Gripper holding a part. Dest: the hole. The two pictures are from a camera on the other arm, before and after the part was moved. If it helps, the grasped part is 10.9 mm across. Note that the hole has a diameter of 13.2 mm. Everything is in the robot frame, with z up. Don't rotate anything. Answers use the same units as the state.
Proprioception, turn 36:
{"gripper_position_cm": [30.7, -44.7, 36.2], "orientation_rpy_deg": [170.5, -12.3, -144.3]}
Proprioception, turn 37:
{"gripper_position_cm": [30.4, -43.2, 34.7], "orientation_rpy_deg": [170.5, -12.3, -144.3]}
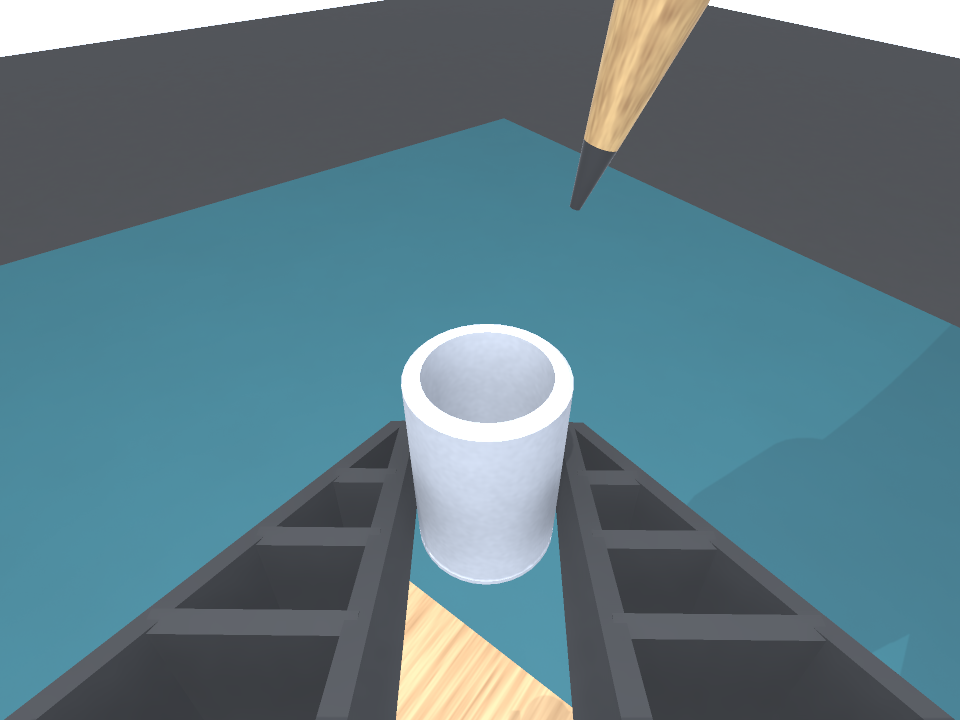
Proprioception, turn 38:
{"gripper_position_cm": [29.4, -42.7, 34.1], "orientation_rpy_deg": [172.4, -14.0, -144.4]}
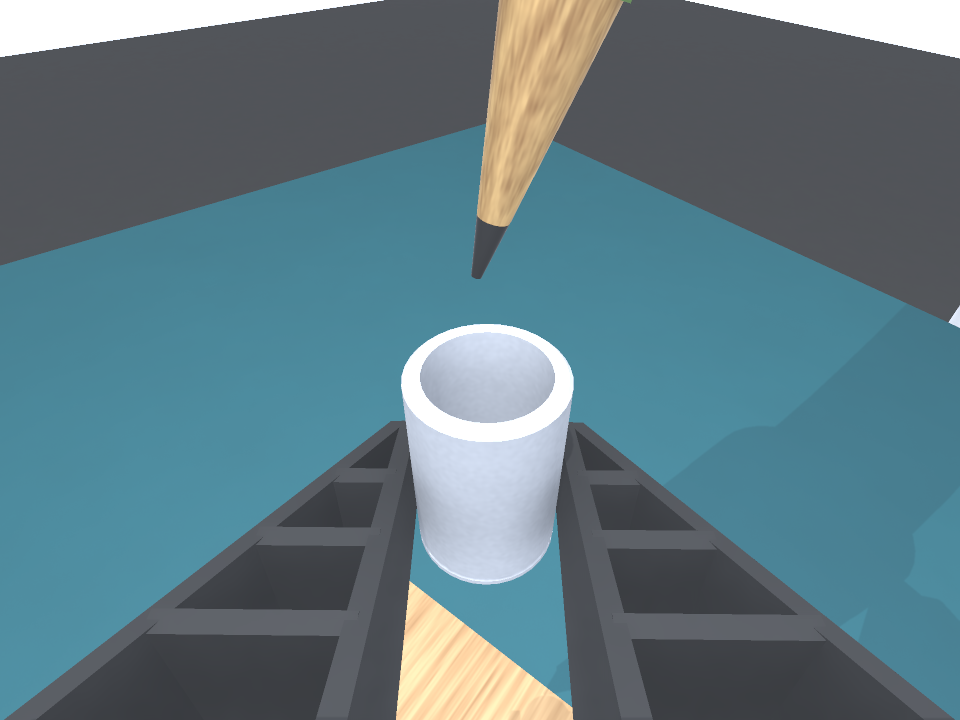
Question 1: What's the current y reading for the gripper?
-42.7 cm
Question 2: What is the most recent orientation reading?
[172.4, -14.0, -144.4]
